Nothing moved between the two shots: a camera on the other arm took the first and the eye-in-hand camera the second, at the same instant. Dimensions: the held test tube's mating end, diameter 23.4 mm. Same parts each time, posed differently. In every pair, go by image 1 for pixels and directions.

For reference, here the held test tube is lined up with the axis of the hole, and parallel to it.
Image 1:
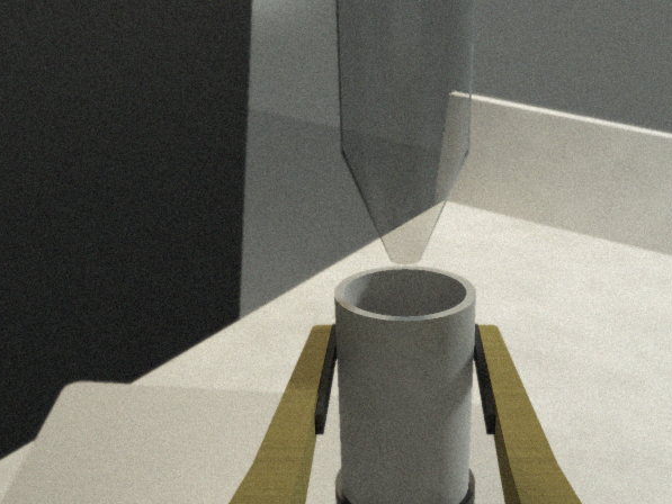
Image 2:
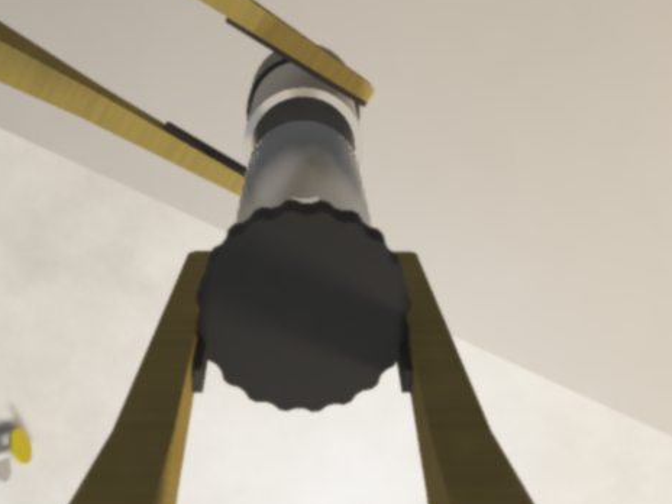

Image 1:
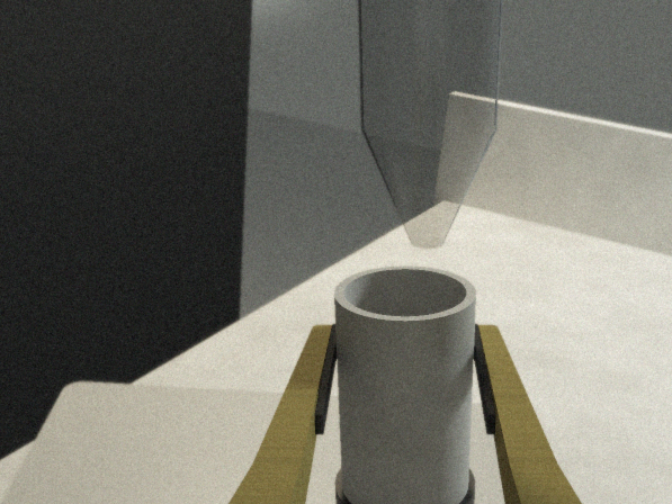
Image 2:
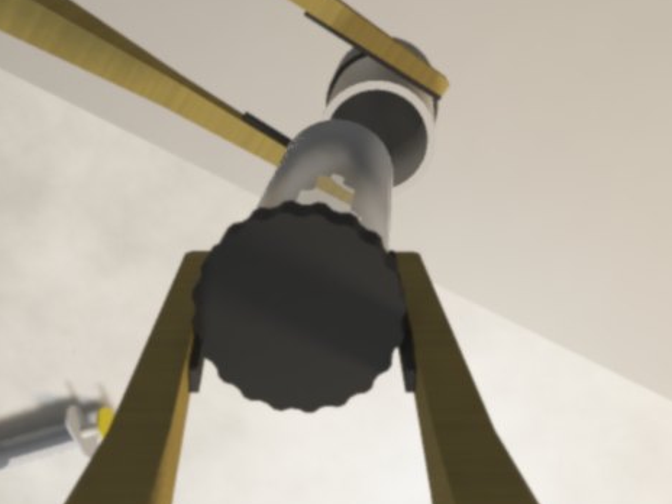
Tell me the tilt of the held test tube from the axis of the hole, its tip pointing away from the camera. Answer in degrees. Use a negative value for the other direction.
0
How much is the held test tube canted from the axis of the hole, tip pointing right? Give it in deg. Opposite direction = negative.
0
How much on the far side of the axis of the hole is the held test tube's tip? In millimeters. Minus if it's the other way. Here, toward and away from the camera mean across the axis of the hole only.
-5.8
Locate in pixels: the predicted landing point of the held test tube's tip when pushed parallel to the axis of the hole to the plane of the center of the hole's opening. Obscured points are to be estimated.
(426, 303)

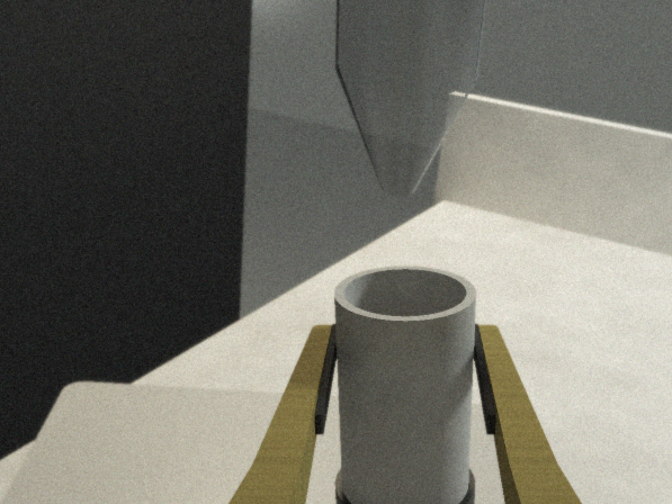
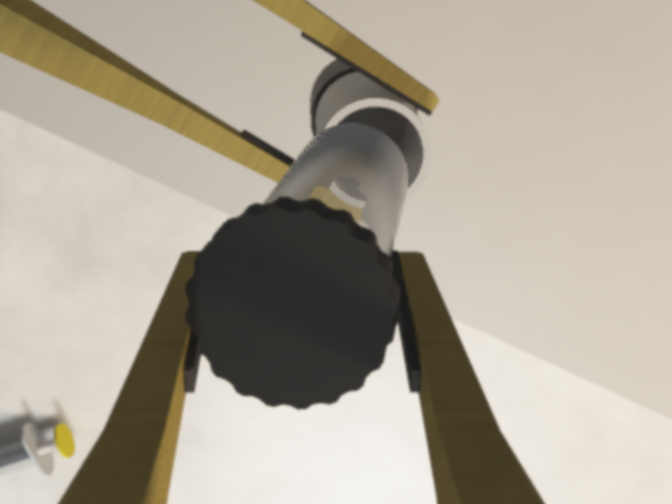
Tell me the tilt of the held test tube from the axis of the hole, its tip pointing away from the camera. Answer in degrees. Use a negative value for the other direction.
8
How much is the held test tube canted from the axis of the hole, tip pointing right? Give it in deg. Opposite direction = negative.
-4
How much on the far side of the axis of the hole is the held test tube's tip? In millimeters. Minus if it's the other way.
-5.9
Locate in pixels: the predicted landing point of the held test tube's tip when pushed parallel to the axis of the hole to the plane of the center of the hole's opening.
(398, 303)

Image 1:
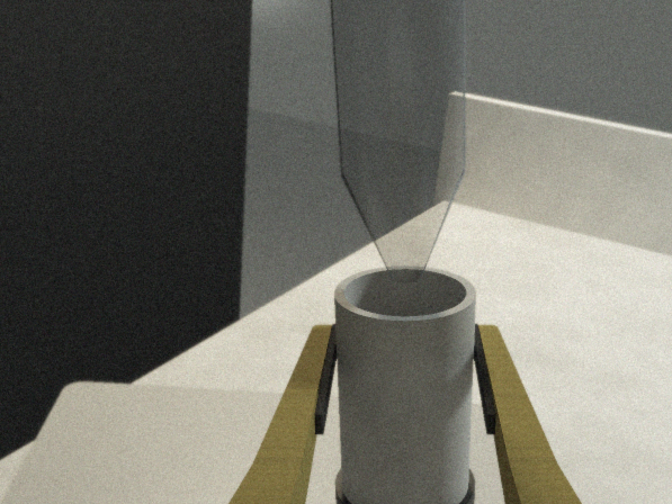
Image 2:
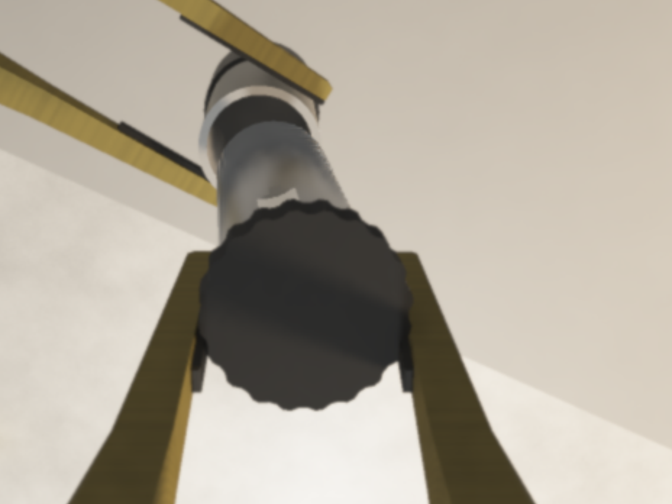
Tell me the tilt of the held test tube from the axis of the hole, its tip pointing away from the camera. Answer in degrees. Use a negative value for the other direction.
-3
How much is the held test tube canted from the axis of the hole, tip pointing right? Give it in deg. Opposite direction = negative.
2
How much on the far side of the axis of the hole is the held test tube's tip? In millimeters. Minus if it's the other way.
2.2
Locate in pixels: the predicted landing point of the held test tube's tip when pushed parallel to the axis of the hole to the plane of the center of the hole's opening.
(406, 287)

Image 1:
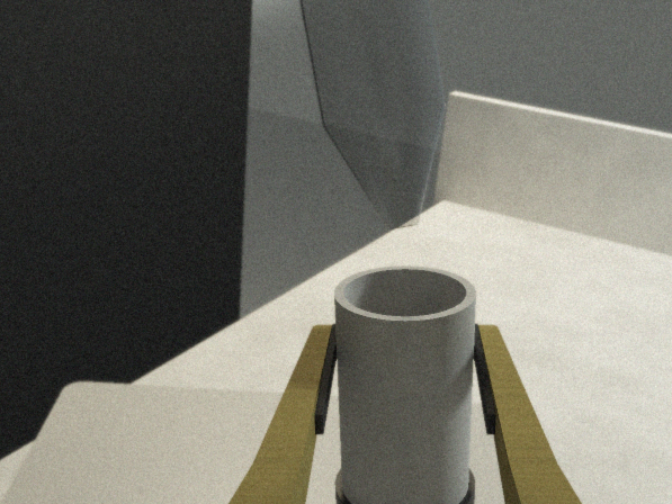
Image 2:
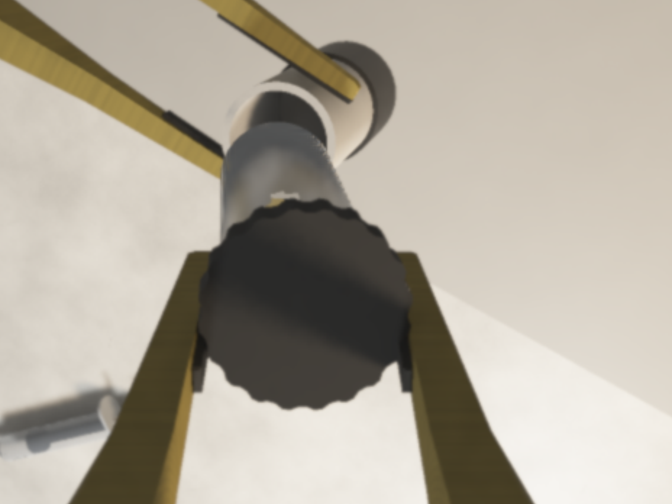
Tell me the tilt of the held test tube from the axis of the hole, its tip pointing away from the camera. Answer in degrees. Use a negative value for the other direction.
-16
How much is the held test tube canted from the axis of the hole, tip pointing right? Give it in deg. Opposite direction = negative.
10
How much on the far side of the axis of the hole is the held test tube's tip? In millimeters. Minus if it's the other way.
2.3
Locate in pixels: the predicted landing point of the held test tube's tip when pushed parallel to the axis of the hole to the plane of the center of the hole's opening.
(403, 286)

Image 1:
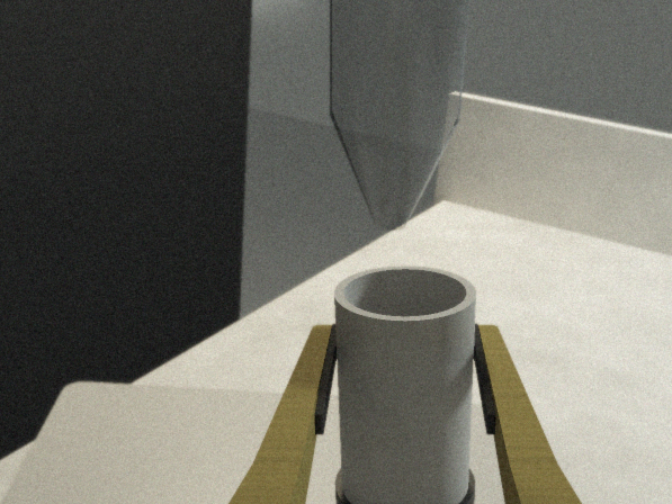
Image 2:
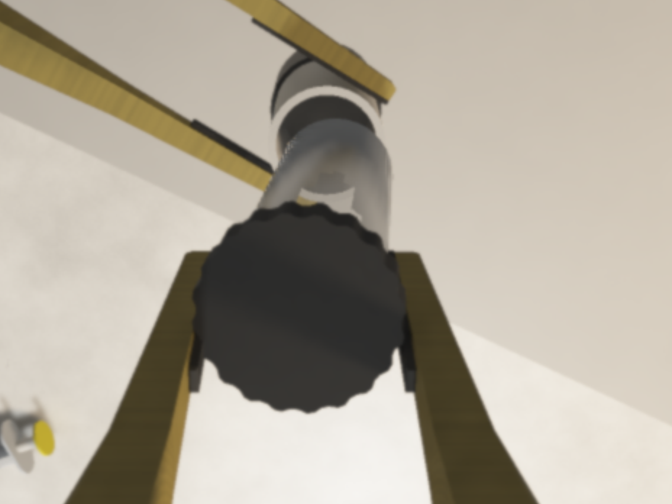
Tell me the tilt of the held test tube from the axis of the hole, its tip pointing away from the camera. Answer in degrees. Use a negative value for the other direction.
4
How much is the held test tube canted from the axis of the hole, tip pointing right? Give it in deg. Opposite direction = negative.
-3
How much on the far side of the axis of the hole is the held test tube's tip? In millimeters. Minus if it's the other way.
2.3
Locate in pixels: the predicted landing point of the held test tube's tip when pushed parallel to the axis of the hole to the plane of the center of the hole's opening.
(390, 286)
